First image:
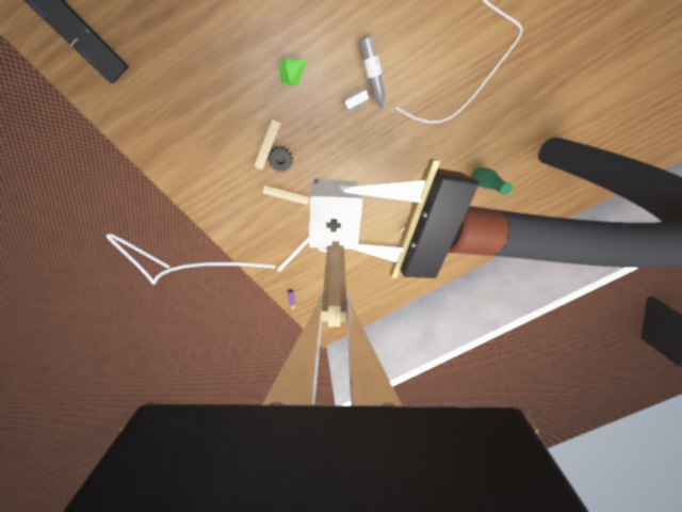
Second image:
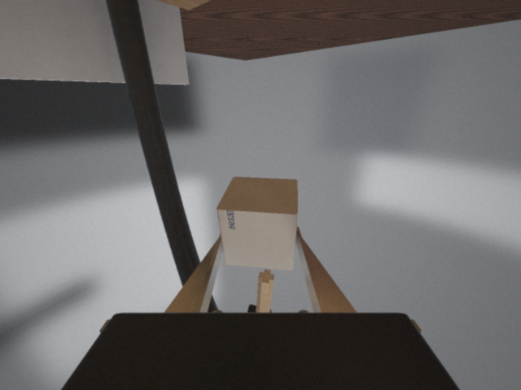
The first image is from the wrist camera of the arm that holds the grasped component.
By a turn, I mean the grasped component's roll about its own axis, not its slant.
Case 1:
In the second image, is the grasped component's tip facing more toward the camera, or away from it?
Toward
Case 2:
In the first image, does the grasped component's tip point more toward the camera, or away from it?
Away
